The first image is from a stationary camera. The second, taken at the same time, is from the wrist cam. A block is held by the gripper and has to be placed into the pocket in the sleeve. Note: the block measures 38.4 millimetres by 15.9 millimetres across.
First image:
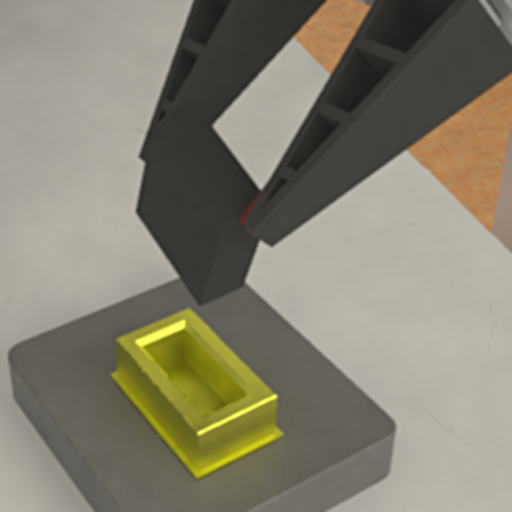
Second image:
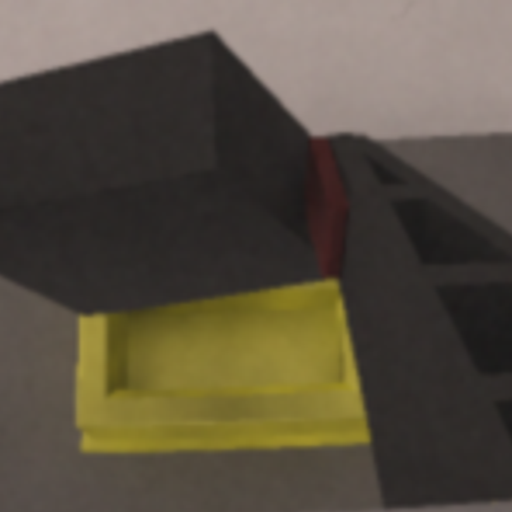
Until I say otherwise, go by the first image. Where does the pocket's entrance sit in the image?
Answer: x=193, y=366
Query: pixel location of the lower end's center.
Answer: x=188, y=249
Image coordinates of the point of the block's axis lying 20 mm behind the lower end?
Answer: x=198, y=210
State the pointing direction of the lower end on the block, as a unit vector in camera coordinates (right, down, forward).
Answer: [-0.17, 0.59, 0.79]
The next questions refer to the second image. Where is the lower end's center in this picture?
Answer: x=208, y=243
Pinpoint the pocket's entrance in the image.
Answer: x=228, y=337
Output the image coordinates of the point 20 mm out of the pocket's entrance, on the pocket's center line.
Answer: x=222, y=308
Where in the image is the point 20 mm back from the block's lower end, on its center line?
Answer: x=142, y=196
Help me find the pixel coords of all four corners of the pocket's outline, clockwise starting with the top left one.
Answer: x=115, y=293, x=340, y=284, x=345, y=380, x=115, y=388
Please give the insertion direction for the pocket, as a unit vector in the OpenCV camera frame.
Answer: [0.12, 0.43, 0.90]
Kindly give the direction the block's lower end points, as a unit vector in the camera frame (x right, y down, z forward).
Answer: [0.46, 0.40, 0.79]
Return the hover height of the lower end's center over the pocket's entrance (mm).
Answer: 49.9 mm
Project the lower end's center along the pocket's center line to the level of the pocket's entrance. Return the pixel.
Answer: x=227, y=328
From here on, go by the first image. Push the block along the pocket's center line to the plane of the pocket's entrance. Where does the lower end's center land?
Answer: x=190, y=368
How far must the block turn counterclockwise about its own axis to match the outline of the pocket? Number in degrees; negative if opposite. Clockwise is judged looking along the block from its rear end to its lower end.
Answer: -1
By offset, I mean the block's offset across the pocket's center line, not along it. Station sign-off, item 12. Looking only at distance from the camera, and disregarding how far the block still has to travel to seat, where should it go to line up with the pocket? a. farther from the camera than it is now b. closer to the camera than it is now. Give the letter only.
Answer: a
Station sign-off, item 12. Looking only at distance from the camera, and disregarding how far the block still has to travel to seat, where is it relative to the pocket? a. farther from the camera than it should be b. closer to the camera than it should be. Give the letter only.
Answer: b
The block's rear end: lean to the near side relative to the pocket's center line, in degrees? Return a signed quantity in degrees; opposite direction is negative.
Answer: 18
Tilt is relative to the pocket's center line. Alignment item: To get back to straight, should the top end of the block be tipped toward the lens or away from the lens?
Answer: The top end should be tipped 18° away from the lens.
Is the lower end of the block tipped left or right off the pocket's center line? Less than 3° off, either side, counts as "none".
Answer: Left
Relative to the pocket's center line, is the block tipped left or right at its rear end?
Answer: Right
